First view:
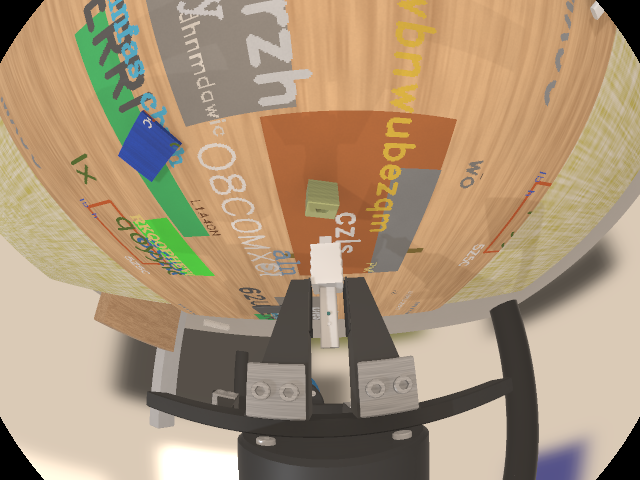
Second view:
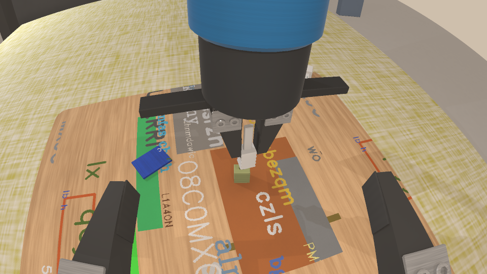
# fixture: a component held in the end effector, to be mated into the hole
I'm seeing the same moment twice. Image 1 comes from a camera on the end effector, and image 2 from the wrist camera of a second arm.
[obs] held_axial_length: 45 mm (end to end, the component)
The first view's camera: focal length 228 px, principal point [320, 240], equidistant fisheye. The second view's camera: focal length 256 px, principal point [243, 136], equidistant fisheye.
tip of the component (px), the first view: [325, 237]
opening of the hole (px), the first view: [321, 211]
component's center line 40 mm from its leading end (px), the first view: [329, 333]
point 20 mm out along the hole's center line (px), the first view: [322, 251]
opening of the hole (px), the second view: [241, 168]
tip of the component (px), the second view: [245, 168]
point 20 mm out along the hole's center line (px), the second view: [242, 152]
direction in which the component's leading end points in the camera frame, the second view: [-0.04, 0.70, 0.71]
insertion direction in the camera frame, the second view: [-0.03, 0.69, 0.72]
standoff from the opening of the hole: 9 mm
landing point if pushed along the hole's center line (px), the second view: [245, 174]
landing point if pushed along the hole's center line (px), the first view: [324, 221]
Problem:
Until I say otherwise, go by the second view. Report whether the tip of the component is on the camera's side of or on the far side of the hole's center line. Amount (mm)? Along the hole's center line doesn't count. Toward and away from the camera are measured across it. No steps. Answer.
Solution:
camera's side, 6 mm
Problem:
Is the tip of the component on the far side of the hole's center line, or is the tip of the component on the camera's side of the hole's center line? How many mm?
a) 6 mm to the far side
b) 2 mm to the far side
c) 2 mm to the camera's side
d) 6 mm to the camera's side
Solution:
d
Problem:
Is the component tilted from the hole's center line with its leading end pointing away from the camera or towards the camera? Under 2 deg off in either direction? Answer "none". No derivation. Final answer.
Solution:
none
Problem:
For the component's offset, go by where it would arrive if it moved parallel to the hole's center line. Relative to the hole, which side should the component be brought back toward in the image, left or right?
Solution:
Left
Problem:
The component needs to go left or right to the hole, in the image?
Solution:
Left
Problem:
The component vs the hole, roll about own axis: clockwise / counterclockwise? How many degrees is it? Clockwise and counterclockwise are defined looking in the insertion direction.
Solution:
Can't tell exactly from this view: somewhere between 5.0 deg counterclockwise and 34.0 deg counterclockwise. A closer look or another angle would help.
